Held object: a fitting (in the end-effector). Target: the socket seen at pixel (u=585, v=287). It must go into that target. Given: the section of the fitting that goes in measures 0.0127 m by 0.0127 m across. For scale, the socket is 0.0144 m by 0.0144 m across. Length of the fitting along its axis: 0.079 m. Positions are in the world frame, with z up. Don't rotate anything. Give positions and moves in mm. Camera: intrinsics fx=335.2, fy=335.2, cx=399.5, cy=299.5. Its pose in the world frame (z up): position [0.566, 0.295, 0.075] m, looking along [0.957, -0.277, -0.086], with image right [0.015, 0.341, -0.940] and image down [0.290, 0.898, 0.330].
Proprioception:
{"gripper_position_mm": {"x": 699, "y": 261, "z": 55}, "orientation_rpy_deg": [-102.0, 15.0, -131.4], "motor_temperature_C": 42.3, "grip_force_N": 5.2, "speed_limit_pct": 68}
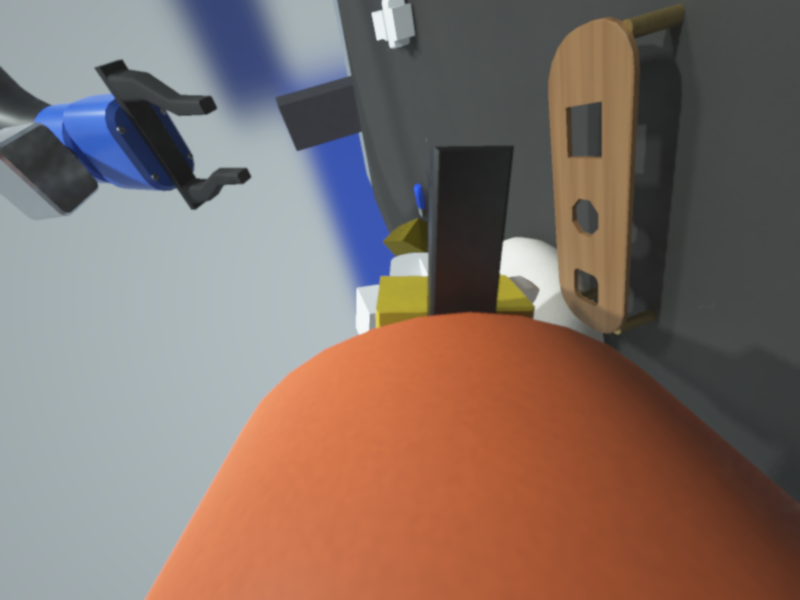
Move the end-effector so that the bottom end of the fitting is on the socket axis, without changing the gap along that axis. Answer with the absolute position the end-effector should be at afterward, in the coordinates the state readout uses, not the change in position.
{"x": 691, "y": 269, "z": 55}
